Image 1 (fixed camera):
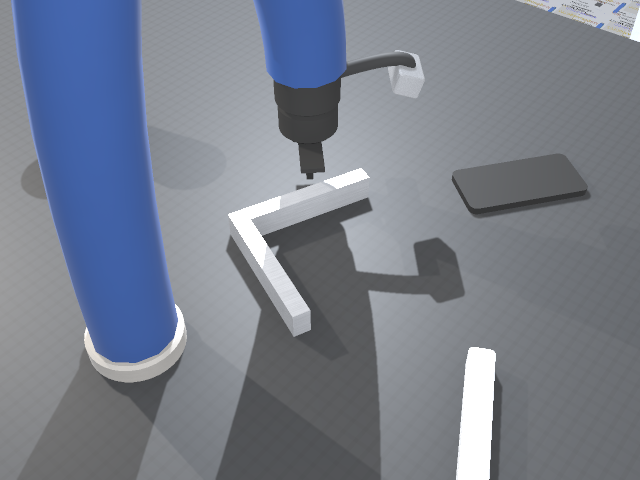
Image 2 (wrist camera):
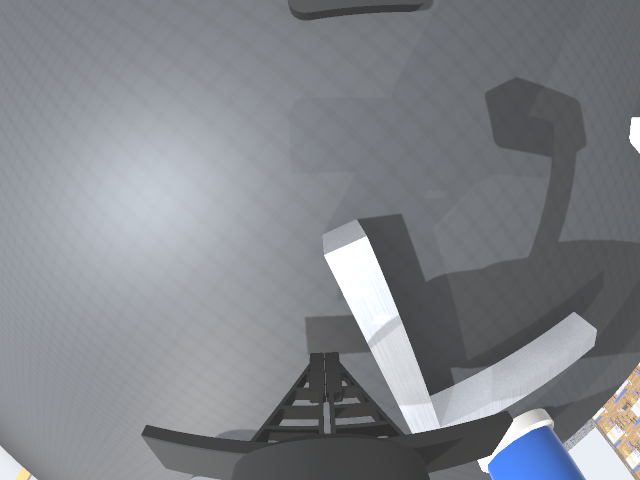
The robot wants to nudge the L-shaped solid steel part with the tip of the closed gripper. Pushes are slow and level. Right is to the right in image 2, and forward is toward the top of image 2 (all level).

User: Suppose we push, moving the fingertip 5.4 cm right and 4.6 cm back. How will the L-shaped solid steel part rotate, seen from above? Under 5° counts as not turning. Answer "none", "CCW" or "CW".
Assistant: none

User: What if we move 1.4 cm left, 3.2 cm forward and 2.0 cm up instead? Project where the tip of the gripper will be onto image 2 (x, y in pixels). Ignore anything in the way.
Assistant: (288, 326)

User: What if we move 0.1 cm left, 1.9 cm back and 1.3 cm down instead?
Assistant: (322, 368)

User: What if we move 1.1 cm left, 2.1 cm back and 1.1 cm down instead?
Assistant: (303, 372)

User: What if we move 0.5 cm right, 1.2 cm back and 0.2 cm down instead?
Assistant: (333, 372)

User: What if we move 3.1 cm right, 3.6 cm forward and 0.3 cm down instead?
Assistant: (393, 290)
